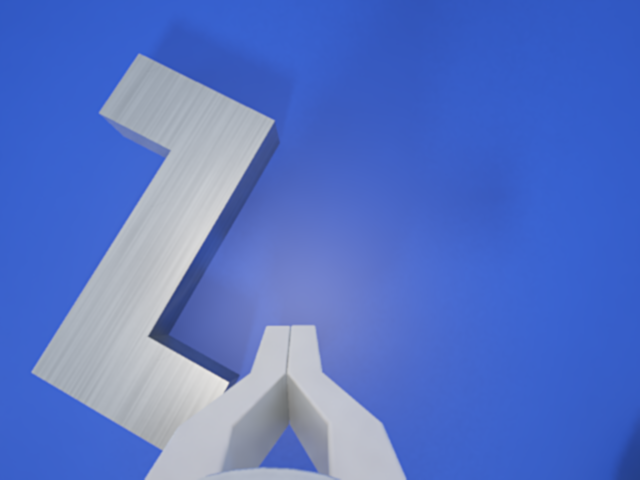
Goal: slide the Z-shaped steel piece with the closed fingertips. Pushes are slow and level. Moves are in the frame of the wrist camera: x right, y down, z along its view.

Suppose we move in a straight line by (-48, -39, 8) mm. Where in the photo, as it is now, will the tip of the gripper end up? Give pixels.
(155, 231)

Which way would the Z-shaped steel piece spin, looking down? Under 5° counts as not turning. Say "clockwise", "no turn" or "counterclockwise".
no turn

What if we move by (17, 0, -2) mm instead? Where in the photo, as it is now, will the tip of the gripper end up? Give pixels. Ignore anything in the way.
(345, 353)

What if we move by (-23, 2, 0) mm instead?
(222, 356)

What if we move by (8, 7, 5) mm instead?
(315, 369)
